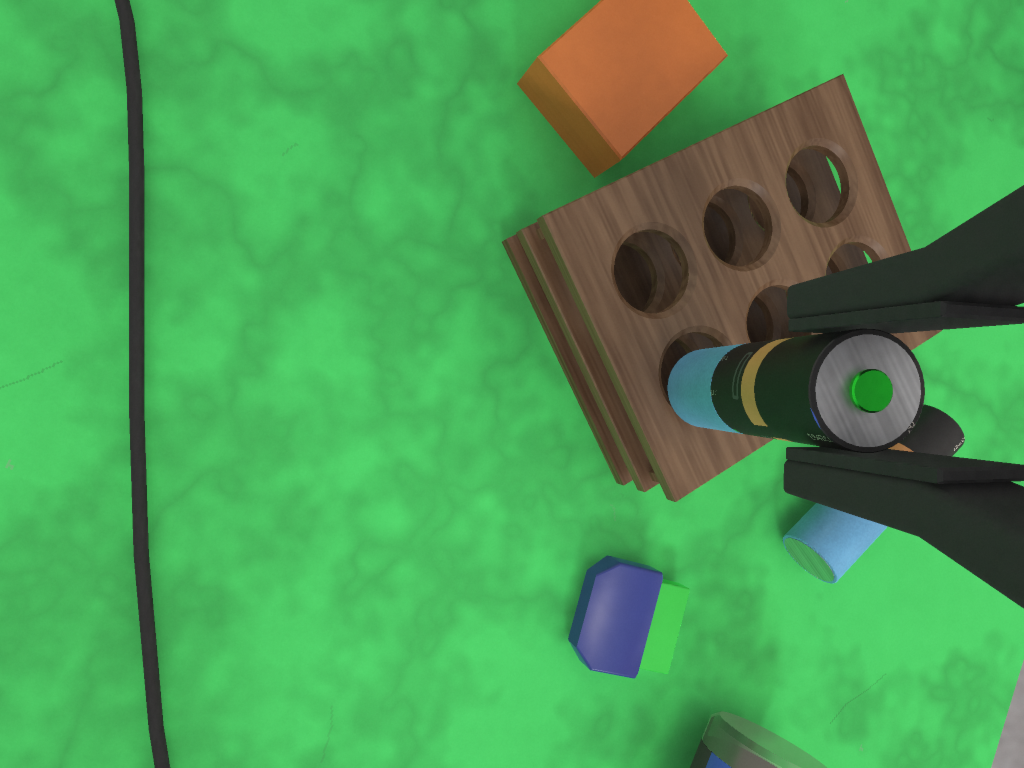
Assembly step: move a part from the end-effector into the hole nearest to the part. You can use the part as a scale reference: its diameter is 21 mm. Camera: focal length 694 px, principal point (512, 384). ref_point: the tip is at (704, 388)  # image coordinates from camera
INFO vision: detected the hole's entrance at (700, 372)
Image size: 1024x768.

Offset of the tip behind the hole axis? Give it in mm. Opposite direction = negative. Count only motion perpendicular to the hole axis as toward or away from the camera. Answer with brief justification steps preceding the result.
Tip at (704, 388), hole at (700, 372)
Gap along the axis ≈ 3.4 mm
Pushed straight in, it lands at (697, 388)
Its miss has a component of 2.7 px toward the viewer
Scale that way ≈ 3.19 px/mm
Offset = 2.7 / 3.19 = 0.8 mm
Final answer: -0.8
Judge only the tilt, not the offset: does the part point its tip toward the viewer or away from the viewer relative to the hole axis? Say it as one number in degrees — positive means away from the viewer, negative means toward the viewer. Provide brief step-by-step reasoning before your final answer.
Tip at (704, 388)
50 mm back along its center line: (804, 389)
If it were straight, that would be at (847, 391)
The difference has a component of 39.6 px toward the viewer
At about 4.12 px/mm, that's 39.6 / 4.12 = 9.6 mm
Its tail end leans asin(9.6 / 50) = 11° that way, so its tip points away from the viewer
Final answer: 11
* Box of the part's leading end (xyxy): [667, 349, 742, 427]
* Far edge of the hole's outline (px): (735, 373)
